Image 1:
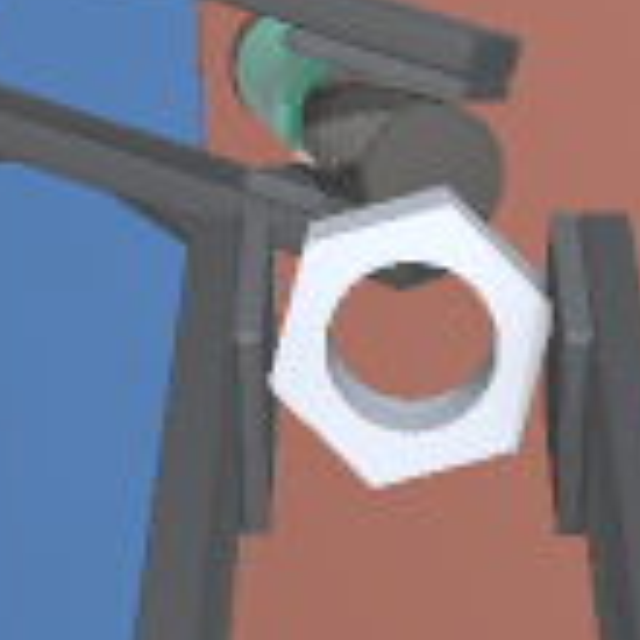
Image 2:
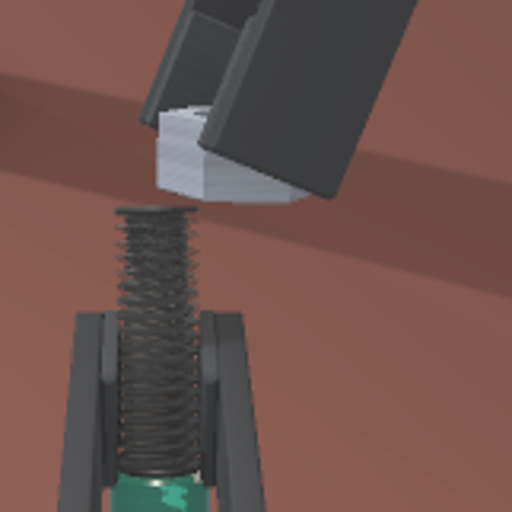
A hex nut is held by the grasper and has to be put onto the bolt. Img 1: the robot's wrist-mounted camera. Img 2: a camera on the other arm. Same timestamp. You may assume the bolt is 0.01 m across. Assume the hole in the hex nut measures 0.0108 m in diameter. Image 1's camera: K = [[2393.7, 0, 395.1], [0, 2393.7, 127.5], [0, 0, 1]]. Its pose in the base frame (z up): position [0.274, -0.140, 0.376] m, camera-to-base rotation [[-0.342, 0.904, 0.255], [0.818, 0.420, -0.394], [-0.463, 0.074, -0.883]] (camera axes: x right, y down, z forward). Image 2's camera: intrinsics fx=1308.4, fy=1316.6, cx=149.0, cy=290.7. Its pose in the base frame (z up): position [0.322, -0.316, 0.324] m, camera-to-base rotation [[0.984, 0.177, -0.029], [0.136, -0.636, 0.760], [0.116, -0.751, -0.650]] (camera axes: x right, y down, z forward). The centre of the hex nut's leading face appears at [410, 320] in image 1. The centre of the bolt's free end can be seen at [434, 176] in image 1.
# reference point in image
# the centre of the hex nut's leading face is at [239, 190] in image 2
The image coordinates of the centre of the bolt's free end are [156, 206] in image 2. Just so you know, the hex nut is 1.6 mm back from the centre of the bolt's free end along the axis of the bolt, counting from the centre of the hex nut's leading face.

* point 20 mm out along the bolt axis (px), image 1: [502, 230]
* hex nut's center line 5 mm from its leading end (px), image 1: [411, 335]
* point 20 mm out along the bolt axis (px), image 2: [154, 24]
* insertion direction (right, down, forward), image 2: [0.01, 1.00, 0.06]
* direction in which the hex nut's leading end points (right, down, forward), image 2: [-0.02, 0.97, 0.23]
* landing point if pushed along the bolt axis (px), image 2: [239, 205]
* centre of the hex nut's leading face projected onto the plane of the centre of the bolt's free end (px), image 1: [405, 314]
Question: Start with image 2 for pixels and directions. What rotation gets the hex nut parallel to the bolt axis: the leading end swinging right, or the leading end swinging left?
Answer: right
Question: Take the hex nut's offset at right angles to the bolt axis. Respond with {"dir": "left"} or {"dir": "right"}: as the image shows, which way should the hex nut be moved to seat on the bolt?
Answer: {"dir": "left"}
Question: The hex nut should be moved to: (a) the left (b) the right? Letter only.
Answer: a
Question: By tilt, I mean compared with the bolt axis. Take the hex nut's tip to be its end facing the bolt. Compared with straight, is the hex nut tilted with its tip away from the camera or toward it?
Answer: It's tilted with its tip away from the camera.
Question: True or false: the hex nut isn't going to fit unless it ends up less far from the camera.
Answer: True
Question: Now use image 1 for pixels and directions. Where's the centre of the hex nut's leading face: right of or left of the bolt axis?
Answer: left
